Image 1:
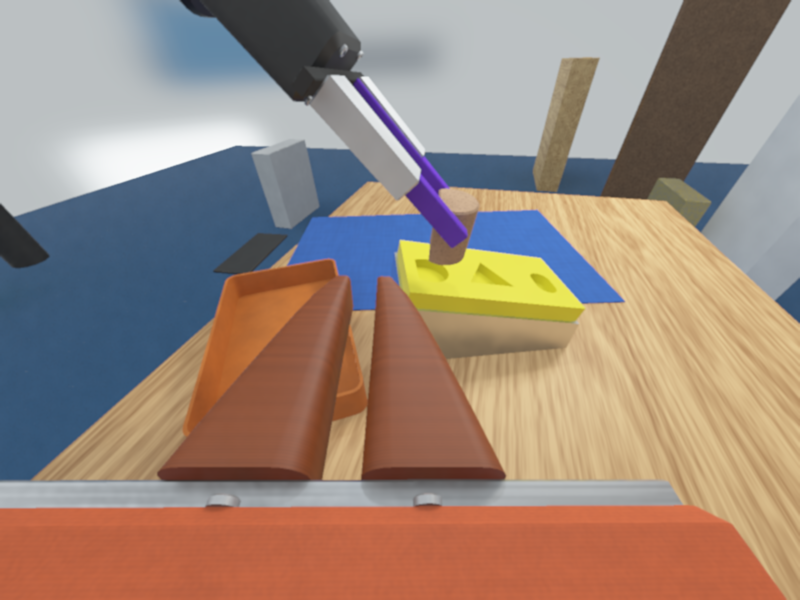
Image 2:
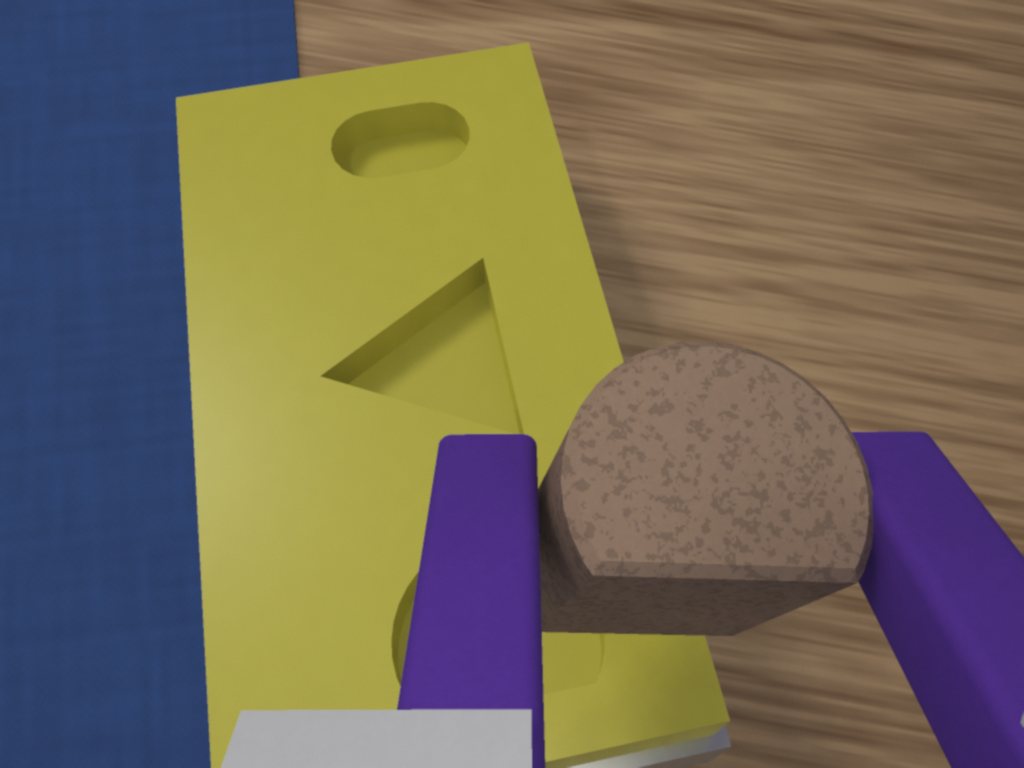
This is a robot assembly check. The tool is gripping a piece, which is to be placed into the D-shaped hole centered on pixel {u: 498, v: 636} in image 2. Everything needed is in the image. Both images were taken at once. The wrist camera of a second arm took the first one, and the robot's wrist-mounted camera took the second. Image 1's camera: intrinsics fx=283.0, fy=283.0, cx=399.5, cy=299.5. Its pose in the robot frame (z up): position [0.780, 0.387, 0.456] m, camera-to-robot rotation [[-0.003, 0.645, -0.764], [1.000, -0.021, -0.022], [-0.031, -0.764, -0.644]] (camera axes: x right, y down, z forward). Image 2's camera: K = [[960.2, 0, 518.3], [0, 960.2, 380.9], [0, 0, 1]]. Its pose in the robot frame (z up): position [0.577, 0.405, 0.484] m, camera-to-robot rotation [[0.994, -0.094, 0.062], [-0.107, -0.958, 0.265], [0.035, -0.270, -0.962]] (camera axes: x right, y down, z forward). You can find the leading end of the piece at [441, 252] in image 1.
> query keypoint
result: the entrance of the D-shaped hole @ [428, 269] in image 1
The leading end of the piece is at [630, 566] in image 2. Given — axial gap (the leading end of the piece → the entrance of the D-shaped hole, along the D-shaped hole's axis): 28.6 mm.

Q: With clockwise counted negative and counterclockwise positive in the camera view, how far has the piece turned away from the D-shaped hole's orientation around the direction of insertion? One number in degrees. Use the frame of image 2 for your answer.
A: -12°

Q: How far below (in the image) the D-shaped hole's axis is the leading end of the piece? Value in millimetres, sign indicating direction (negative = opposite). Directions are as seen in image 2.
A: -3

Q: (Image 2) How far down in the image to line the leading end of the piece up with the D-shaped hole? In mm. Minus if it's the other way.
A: 3

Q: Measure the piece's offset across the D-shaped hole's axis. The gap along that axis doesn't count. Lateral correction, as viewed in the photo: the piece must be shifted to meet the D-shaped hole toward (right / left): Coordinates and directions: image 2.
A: Left

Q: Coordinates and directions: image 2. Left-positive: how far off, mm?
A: -19 mm

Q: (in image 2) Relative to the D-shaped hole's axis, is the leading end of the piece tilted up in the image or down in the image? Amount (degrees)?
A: 5° up

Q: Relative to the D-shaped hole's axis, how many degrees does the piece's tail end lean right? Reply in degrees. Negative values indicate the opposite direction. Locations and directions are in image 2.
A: 8

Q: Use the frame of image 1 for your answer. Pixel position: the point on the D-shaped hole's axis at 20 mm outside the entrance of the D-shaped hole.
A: [434, 249]

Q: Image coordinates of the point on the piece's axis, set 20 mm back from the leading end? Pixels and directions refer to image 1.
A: [447, 228]

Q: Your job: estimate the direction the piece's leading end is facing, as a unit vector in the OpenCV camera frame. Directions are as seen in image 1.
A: [-0.08, 0.69, 0.72]

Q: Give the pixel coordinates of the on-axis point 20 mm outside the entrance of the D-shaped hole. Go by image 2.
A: [494, 604]

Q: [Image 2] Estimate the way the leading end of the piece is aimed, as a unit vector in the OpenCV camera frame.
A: [-0.12, 0.38, 0.92]

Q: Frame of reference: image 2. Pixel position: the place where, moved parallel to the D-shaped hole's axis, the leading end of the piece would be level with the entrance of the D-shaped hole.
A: [614, 618]

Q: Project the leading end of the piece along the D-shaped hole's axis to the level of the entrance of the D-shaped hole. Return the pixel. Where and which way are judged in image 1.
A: [431, 283]

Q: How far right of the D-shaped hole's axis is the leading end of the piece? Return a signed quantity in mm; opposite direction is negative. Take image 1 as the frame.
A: 6

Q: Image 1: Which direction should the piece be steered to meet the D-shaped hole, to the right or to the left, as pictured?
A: It should be steered to the left.
